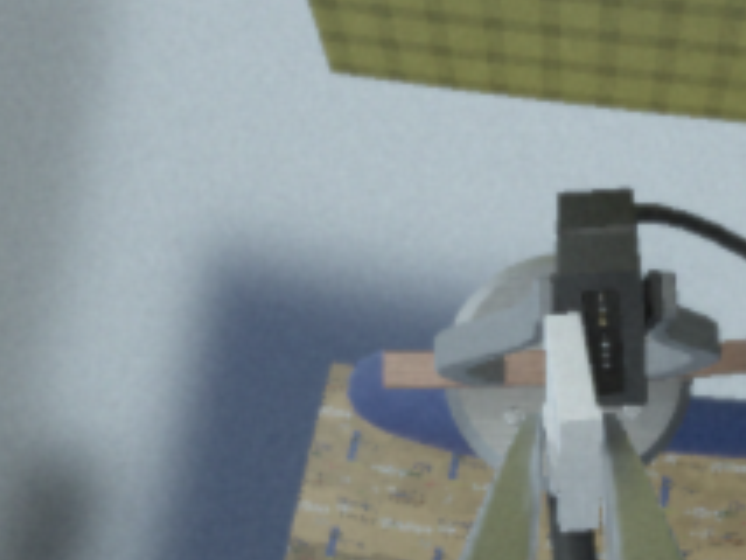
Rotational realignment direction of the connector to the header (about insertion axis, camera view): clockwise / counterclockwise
counterclockwise
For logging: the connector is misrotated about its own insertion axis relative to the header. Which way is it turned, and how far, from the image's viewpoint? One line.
clockwise 4 degrees
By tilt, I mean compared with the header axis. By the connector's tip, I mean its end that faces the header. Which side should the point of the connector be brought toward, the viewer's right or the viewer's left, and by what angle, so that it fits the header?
The viewer's right, 6°
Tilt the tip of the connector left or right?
Right
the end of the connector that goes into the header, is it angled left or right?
left
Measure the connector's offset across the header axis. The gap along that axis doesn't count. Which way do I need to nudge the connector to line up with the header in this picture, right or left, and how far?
Right, 7 mm
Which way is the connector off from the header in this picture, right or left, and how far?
Left, 7 mm
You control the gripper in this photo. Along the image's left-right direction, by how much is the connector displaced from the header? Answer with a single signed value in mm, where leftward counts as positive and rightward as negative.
+7 mm
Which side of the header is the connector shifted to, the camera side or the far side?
The camera side, 7 mm.
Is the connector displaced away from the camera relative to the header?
No
